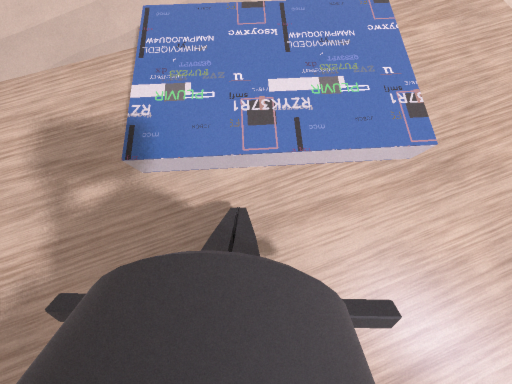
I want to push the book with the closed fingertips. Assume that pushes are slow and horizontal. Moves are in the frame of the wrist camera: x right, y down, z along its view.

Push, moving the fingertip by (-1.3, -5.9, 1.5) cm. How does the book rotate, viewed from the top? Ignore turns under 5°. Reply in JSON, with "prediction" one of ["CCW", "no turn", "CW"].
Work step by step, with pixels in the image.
The push goes from (238, 213) to (221, 123).
In the image, it goes mostly up.
The center of mass is at (272, 79).
The push's line passes left of the center of mass.
Pushing up, left of the center of mass, turns it clockwise.
Answer: {"prediction": "CW"}

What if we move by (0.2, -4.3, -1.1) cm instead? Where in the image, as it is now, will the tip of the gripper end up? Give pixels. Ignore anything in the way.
(241, 134)
